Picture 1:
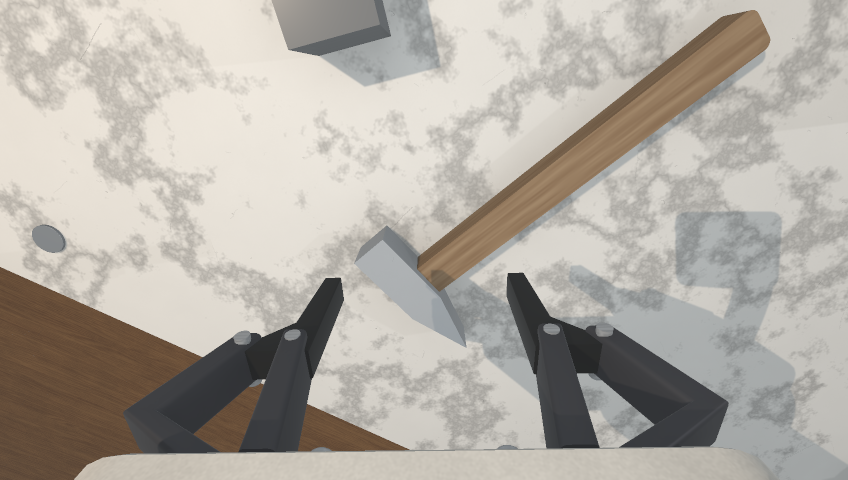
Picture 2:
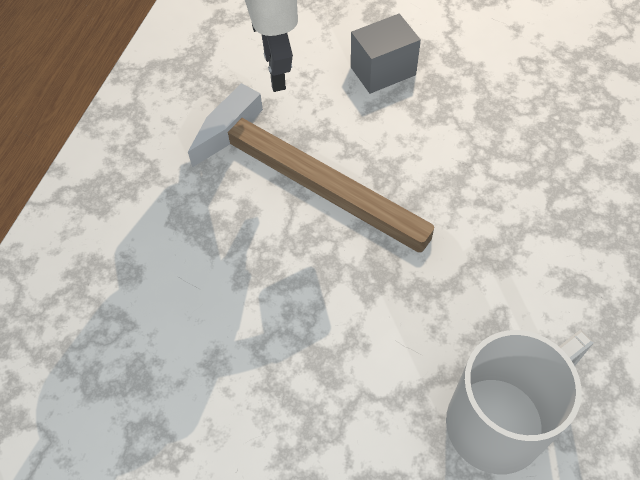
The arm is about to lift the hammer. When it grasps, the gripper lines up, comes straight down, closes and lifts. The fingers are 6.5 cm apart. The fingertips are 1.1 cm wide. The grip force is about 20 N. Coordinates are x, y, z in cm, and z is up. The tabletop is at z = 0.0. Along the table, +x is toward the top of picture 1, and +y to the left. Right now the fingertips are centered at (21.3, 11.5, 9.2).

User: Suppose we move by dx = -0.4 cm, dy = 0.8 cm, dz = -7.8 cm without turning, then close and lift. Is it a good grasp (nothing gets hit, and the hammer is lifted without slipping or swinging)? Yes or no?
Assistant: No

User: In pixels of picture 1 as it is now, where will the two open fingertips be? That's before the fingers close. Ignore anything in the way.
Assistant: (358, 226) and (468, 223)

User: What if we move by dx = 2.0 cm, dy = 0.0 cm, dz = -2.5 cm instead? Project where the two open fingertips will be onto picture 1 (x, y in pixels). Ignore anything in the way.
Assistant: (350, 219) and (500, 214)

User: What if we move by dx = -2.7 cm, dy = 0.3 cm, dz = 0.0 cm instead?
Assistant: (341, 343) and (494, 340)

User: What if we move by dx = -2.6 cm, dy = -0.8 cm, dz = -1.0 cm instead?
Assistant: (369, 328) and (515, 324)

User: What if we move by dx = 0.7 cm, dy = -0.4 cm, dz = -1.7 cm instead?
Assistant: (358, 255) and (510, 251)

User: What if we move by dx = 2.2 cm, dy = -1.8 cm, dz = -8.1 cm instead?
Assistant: (402, 183) and (516, 179)

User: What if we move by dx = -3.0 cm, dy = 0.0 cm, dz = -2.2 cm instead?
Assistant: (357, 318) and (492, 315)

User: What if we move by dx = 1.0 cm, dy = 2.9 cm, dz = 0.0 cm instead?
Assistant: (267, 266) and (434, 262)

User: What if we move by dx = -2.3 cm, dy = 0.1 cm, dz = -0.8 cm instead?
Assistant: (347, 324) and (495, 321)
